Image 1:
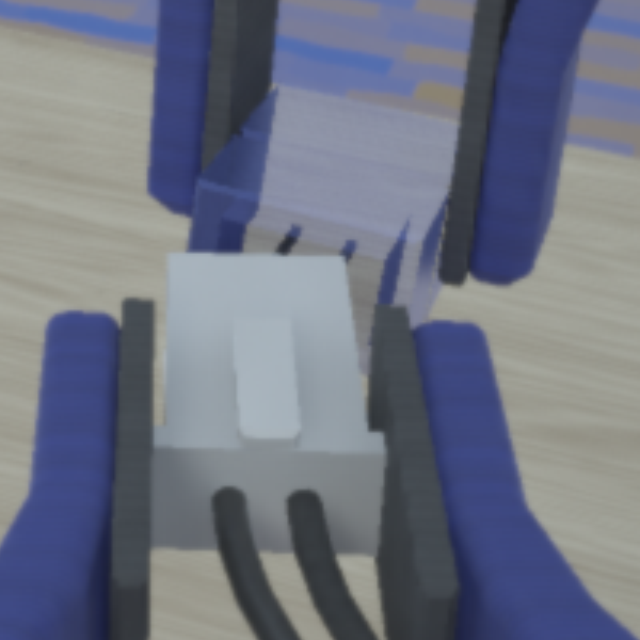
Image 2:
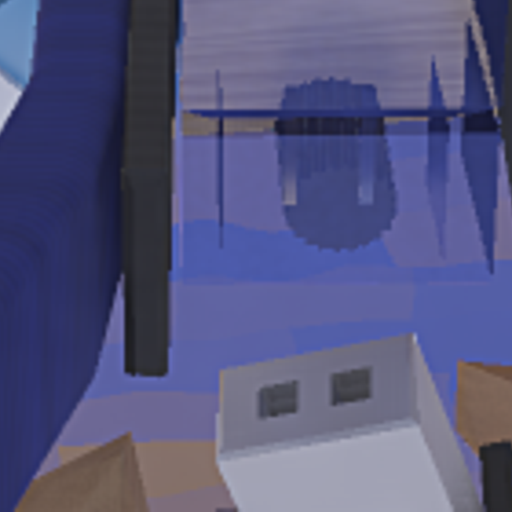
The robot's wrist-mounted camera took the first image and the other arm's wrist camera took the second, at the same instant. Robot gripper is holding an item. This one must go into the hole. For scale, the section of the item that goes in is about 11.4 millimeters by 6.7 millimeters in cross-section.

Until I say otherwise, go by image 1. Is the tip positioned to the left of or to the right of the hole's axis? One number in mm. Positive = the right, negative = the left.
-0.5
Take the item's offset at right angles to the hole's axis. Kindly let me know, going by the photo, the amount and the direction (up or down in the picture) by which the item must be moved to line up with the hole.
Down, 3.1 mm
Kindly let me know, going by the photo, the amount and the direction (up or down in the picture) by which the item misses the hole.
Up, 3.1 mm
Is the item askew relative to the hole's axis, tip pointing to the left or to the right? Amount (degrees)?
Left, 18°
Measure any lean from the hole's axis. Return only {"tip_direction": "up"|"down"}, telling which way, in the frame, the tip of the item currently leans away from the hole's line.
{"tip_direction": "up"}
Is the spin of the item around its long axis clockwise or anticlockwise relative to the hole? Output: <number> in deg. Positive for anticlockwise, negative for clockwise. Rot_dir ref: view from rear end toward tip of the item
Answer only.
6
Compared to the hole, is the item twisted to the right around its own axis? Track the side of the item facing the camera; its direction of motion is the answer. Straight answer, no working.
No
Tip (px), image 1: [253, 295]
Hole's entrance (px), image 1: [294, 283]
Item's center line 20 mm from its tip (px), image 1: [265, 483]
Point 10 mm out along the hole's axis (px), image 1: [254, 344]
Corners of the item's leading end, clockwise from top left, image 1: [167, 250], [343, 254], [337, 340], [165, 336]
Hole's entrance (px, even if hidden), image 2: [327, 222]
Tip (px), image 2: [314, 392]
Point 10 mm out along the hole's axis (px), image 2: [323, 368]
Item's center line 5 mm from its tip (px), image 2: [341, 454]
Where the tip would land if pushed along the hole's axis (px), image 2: [317, 256]
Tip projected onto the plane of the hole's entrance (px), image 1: [289, 242]
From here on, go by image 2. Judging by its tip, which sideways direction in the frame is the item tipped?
Left
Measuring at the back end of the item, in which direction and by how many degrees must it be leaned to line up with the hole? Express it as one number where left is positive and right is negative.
+18°
